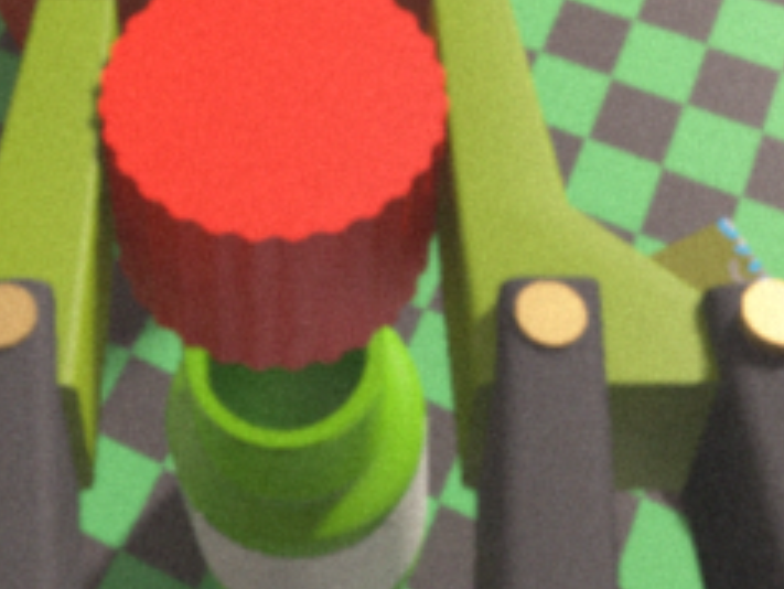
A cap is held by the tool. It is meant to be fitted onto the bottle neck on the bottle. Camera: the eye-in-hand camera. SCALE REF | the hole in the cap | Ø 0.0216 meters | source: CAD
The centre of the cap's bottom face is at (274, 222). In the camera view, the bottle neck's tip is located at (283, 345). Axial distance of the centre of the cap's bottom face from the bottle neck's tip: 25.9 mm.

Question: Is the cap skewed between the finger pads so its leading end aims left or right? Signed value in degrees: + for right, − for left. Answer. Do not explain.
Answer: 0
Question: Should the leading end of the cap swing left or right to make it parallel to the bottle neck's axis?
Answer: Right
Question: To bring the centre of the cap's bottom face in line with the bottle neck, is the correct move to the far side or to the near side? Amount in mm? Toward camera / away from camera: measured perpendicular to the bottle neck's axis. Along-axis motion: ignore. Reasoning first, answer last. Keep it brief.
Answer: Leading end at (274, 222), bottle neck at (283, 345)
Gap along the axis ≈ 25.9 mm
Pushed straight on, it lands at (293, 347)
Its miss has a component of 4.2 px to the near side
Scale that way ≈ 10.04 px/mm
Offset = 4.2 / 10.04 = 0.4 mm
Answer: 0.4 mm to the far side
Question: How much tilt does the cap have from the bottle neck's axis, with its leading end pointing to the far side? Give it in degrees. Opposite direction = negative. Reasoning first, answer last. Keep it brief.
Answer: If it were straight, the cap would be seen about 27° from end-on
It's seen about 34° from end-on
Its top leans 34 - 27 = 7° to the far side, so its leading end points to the near side
Answer: -7
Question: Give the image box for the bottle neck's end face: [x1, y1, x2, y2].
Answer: [185, 251, 383, 446]
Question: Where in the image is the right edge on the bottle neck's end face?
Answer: (382, 328)
